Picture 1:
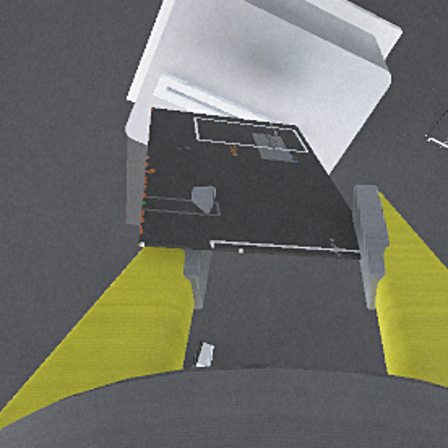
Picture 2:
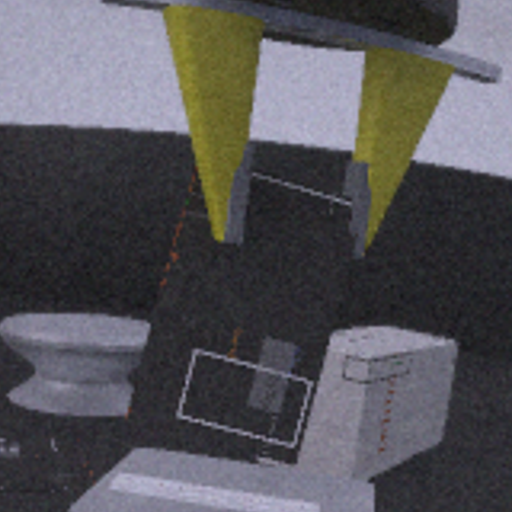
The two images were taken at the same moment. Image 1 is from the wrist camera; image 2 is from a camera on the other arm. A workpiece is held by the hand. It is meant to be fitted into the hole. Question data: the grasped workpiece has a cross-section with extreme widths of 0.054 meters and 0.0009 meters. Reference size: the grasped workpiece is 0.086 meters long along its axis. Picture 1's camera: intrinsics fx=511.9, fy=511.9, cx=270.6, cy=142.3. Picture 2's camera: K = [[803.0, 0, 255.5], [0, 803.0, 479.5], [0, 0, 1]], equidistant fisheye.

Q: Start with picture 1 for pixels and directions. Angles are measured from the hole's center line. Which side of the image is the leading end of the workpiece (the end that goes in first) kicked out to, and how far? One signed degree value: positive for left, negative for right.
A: 9.8°
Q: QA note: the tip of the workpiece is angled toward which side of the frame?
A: Left
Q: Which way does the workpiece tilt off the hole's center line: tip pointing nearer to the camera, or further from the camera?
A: further
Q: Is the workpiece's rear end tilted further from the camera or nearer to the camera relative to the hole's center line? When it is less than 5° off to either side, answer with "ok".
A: nearer
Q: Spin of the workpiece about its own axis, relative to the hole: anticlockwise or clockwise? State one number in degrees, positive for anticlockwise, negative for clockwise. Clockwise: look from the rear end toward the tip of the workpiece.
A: 13.9
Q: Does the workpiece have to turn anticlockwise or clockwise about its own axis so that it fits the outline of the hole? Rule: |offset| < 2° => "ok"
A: clockwise
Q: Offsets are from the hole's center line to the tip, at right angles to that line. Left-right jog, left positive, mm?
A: -2.3 mm
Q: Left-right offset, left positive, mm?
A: 2.3 mm
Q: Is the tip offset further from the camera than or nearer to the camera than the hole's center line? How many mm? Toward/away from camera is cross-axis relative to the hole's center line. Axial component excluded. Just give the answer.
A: nearer, 6.8 mm
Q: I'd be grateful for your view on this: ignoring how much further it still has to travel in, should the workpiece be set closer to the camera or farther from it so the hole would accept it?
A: farther
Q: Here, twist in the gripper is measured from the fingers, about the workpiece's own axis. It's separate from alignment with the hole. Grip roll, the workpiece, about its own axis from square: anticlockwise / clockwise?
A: clockwise
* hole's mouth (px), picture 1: [232, 117]
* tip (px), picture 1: [226, 117]
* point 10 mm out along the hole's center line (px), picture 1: [230, 130]
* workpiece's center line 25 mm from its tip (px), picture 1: [234, 143]
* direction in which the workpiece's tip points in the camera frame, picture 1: [-0.18, -0.38, 0.91]
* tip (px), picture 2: [211, 444]
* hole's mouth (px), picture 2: [215, 492]
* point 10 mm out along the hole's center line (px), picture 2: [218, 461]
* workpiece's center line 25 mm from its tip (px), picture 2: [232, 364]
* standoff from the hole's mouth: 13.0 mm
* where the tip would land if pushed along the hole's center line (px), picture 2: [207, 484]
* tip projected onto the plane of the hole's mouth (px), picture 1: [229, 101]
